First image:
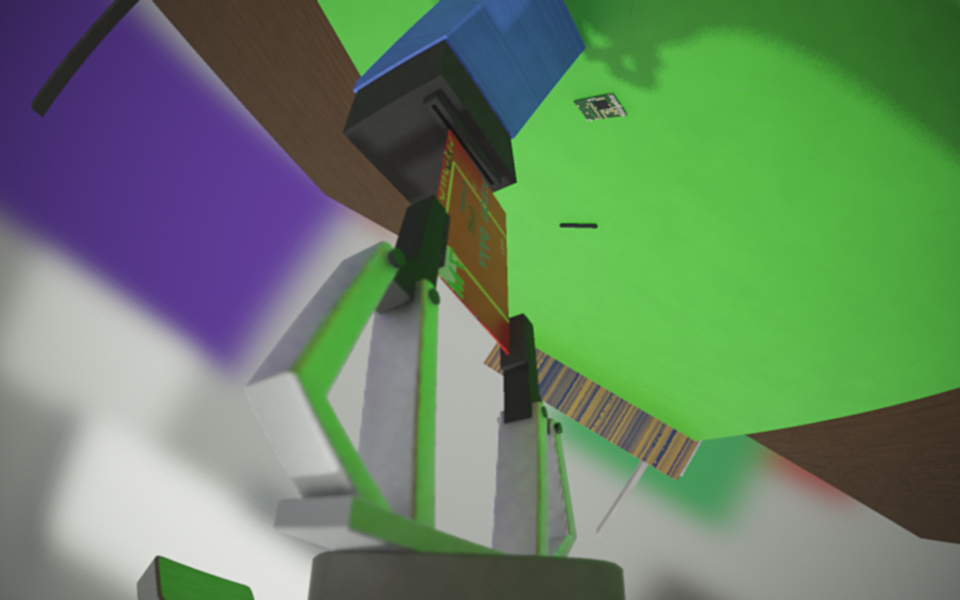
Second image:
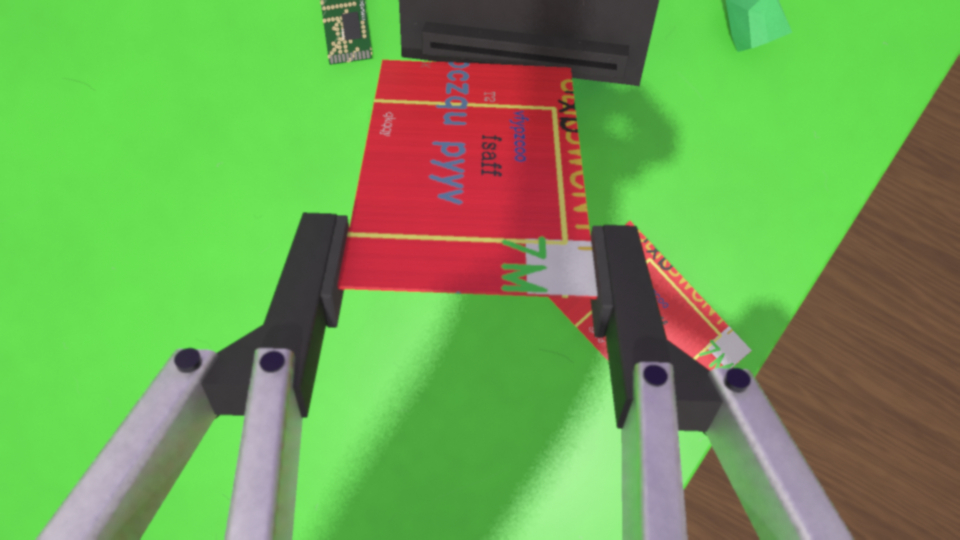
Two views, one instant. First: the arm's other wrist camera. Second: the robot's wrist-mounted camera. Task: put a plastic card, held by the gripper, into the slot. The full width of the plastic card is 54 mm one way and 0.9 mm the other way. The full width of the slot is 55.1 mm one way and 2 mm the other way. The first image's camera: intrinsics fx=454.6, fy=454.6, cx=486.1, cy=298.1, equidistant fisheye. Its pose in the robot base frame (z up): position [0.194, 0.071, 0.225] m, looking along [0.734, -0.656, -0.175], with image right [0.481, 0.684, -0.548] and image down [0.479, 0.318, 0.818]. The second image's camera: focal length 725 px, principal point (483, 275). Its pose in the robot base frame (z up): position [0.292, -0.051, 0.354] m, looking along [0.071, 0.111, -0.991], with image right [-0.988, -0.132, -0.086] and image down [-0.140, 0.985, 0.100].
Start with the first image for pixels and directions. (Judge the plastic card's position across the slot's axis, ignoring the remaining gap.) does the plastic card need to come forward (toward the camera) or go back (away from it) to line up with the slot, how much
forward, 10.9 mm
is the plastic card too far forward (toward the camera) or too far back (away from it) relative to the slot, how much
too far back, 10.9 mm
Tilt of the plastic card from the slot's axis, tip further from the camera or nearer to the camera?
further
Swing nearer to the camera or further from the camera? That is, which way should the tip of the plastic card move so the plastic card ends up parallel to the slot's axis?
nearer
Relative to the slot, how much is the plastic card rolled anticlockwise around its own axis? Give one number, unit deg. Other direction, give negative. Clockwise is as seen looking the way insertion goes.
0
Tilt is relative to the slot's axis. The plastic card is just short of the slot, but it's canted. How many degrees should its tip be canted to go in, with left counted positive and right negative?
+3°
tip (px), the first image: (479, 173)
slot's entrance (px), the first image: (465, 147)
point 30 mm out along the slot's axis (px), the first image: (465, 189)
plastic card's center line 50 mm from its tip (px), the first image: (475, 242)
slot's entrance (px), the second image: (523, 55)
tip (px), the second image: (476, 64)
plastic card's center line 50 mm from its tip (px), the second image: (472, 179)
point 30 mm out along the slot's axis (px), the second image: (509, 115)
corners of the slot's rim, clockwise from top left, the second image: (431, 41), (616, 63), (615, 70), (431, 48)
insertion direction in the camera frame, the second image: [0.15, -0.73, 0.67]
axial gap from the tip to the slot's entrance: 7.2 mm
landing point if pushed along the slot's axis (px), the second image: (480, 51)
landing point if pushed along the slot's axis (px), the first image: (478, 164)
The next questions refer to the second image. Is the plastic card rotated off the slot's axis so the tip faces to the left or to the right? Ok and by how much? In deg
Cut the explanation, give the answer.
left, 8°
